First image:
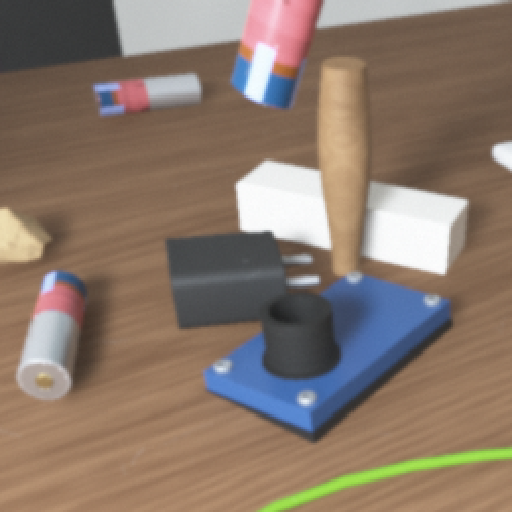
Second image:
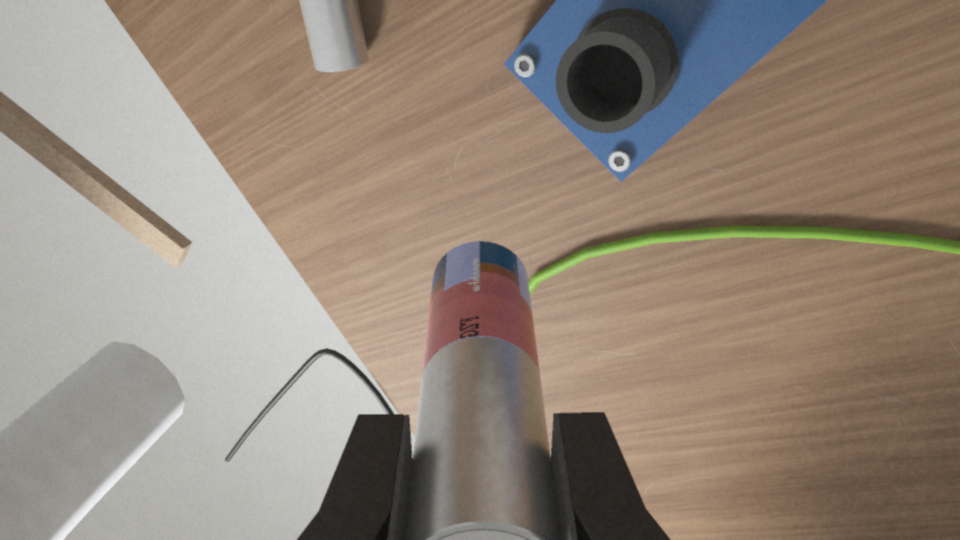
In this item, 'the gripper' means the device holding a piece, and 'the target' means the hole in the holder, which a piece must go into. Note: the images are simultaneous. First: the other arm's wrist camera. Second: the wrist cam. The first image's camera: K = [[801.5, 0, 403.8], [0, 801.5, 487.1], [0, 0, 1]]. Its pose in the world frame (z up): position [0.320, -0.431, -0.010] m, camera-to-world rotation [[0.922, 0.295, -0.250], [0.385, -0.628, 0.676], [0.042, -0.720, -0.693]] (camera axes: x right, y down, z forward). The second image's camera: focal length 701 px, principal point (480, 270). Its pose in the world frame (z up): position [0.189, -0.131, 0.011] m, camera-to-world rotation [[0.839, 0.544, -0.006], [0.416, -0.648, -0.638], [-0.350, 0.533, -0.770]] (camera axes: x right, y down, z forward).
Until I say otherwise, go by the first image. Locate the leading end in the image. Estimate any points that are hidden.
(261, 95)
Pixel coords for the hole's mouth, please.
(295, 309)
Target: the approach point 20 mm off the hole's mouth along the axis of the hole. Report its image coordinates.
(289, 258)
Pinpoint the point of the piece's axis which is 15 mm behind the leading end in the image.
(276, 41)
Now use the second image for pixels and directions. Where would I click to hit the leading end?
(480, 282)
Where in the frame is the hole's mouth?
(603, 84)
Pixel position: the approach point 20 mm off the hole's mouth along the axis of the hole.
(581, 106)
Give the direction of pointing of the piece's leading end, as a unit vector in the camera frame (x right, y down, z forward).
[0.00, -0.49, 0.87]
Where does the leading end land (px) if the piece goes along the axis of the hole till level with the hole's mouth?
(596, 144)
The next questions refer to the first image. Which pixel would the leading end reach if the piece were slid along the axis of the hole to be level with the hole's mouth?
(293, 332)
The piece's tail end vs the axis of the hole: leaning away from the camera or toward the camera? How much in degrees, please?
0.1 degrees away
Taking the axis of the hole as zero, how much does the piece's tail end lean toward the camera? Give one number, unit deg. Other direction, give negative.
-0.1
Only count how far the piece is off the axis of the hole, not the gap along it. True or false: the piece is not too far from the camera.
True
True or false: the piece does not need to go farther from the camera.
False
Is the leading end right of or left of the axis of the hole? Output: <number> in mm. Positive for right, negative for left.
-2
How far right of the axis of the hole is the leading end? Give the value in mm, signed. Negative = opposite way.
-2
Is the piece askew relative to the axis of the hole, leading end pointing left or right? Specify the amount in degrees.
24.6 degrees left
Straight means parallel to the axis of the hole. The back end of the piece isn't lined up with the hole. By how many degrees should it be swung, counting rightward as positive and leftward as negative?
-24.6°
